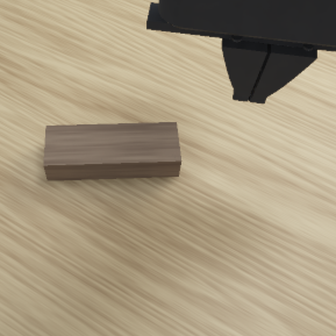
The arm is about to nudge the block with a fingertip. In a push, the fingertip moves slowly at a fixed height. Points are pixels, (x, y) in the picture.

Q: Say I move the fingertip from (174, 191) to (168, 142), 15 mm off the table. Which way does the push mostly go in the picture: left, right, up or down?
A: up

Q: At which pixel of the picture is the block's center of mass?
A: (112, 151)

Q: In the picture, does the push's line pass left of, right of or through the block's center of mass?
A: Right of it

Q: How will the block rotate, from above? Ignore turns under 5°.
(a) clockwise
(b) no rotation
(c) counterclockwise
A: c
